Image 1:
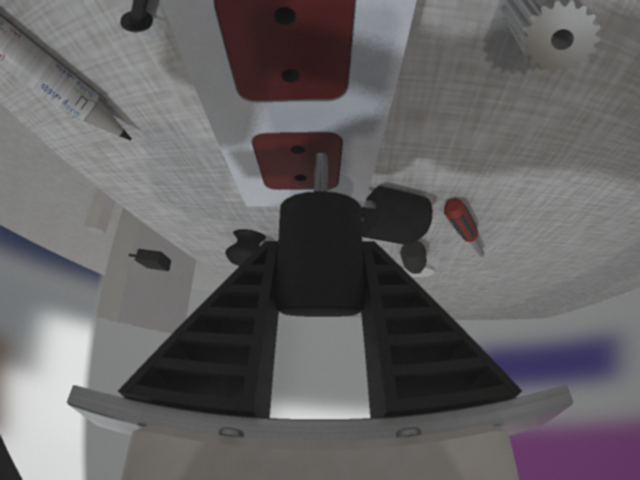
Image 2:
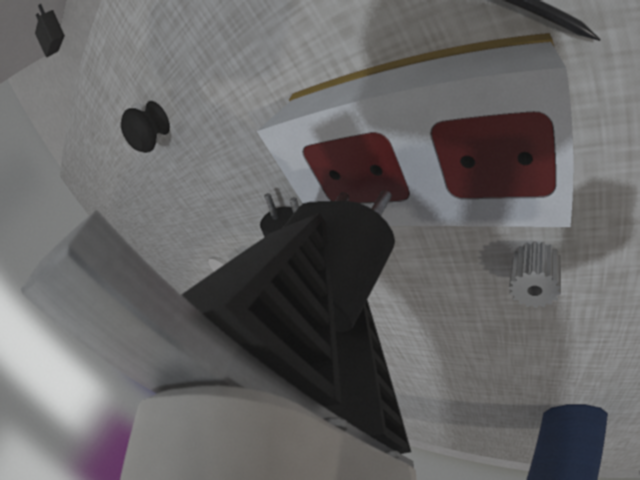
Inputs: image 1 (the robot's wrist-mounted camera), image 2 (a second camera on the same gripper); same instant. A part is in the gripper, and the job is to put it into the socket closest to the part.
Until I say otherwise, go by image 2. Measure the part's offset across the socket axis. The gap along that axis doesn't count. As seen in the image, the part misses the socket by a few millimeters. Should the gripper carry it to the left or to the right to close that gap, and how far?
To the left, 7.7 mm

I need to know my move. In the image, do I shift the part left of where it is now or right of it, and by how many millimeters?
Left of it, 7.7 mm

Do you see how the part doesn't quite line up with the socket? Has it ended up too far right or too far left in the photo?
It's ended up too far right.

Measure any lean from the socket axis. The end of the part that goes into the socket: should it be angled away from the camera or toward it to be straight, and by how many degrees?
Away from the camera, 2.1°

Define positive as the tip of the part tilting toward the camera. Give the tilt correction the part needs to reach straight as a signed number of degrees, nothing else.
-2.1

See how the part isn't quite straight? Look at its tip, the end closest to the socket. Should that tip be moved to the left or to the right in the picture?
Left

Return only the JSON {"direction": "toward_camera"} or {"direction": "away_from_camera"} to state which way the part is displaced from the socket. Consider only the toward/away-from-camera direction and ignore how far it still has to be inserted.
{"direction": "away_from_camera"}

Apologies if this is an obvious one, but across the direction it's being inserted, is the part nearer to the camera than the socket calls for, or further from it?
further
